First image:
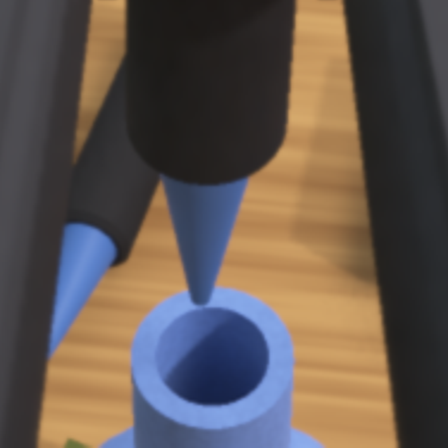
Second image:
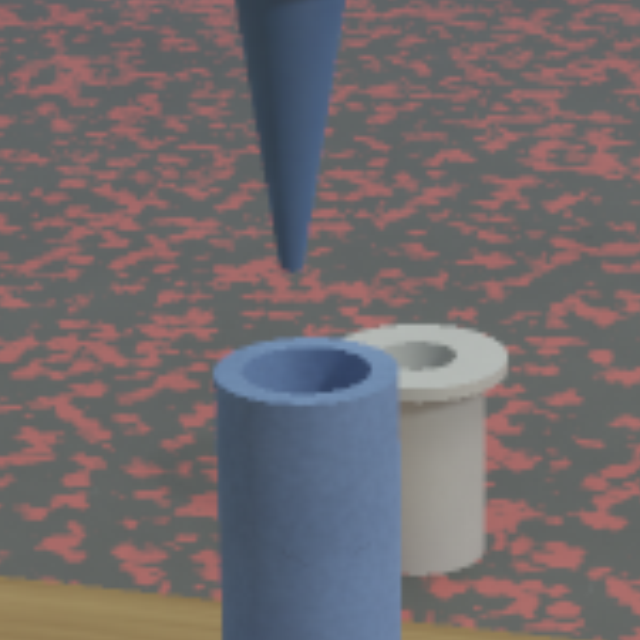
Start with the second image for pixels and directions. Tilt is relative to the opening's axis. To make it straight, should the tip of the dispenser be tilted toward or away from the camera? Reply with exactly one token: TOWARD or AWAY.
TOWARD
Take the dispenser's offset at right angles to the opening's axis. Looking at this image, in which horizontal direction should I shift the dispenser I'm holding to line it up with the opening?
To the right.
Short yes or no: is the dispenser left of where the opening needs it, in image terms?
Yes
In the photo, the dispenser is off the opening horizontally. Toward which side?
The left side
